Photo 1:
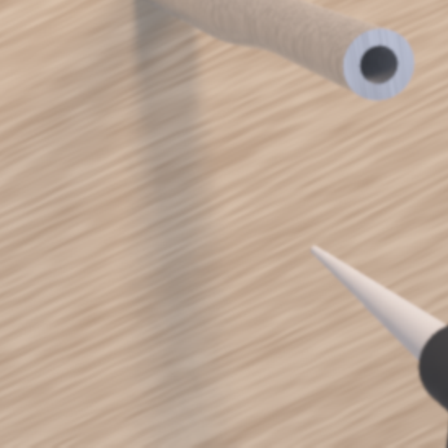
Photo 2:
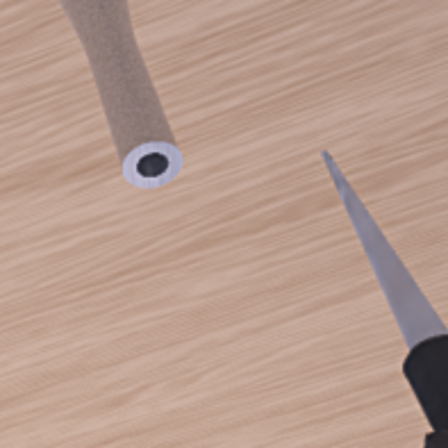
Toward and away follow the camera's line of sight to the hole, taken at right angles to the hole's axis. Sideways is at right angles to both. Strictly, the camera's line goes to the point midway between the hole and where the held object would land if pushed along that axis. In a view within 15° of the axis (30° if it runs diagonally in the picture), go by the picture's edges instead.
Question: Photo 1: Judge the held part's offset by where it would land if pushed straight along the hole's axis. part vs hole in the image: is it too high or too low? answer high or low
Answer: low
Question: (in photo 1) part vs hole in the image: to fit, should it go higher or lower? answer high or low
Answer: high
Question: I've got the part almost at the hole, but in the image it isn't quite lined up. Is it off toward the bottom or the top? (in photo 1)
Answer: bottom
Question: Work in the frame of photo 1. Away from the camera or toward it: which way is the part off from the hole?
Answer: toward
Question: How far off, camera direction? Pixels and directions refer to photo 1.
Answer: 4.9 mm too close to the camera.
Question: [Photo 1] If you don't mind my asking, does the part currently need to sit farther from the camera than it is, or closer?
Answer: farther
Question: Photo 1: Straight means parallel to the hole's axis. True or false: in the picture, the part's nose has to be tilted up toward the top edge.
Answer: True
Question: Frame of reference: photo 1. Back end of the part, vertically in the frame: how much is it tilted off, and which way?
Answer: 2.0°, up
